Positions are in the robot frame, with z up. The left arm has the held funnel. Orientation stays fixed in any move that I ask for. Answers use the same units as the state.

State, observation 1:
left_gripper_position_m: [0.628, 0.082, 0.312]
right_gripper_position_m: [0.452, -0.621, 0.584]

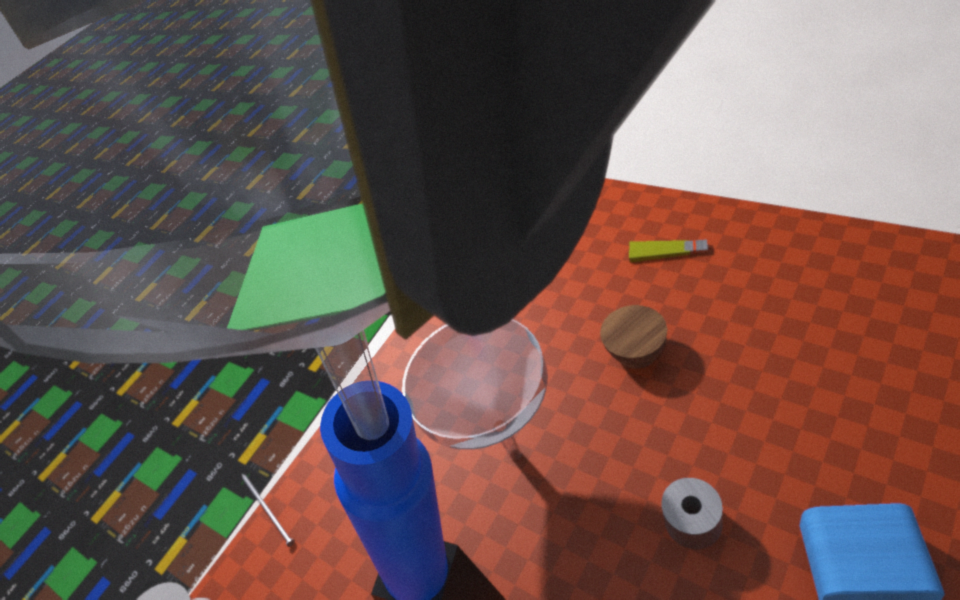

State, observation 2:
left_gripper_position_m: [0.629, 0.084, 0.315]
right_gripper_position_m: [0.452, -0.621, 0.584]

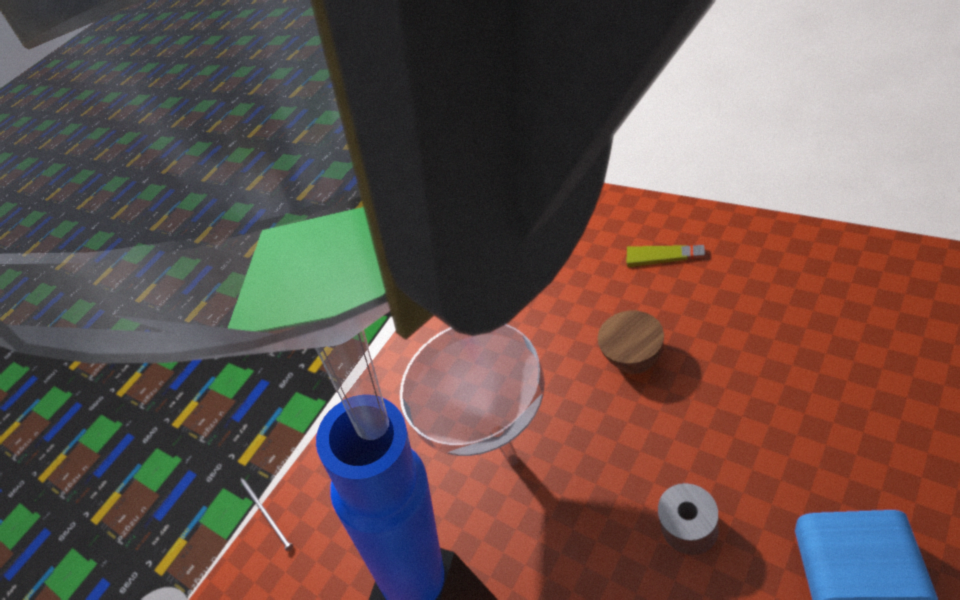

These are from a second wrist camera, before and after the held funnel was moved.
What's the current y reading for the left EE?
0.084 m
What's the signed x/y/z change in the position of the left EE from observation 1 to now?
[0.001, 0.002, 0.003]
